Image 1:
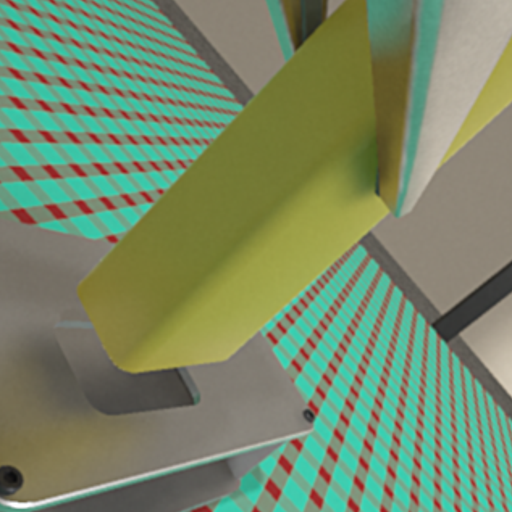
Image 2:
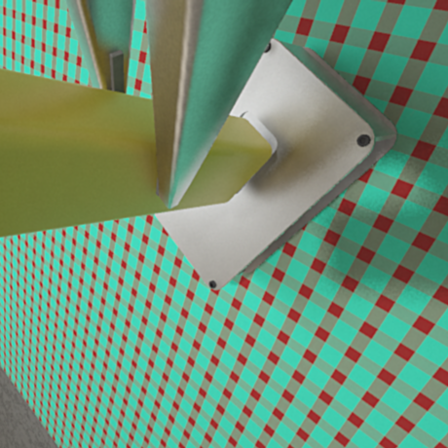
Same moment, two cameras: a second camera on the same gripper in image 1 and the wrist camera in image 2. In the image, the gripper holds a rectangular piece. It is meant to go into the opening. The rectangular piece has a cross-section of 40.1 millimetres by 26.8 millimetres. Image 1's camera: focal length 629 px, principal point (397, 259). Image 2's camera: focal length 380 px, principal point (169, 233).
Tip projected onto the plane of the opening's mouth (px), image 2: (244, 159)
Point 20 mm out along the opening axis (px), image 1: (189, 318)
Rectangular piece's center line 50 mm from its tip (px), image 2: (173, 161)
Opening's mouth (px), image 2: (239, 154)
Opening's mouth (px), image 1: (134, 365)
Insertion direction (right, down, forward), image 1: [-0.76, 0.63, 0.16]
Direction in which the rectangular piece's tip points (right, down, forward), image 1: [-0.72, 0.63, 0.28]
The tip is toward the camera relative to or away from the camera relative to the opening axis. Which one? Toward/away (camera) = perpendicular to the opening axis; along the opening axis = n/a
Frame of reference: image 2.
Toward
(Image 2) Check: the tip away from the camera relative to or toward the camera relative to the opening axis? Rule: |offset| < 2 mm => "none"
Toward
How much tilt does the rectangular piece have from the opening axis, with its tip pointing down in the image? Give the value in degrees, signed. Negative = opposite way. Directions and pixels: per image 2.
5.1
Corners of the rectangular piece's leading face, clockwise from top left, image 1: (73, 287), (187, 289), (227, 358), (117, 372)
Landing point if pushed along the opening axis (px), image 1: (126, 352)
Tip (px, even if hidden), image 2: (233, 161)
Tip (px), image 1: (156, 325)
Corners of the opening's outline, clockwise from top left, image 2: (246, 107), (281, 143), (233, 198), (204, 163)
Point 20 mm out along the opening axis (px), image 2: (218, 157)
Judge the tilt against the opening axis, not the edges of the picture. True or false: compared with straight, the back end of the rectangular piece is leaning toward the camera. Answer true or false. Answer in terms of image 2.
true
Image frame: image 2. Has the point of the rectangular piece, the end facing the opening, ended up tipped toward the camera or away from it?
Away from it
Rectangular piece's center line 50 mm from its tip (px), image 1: (288, 197)
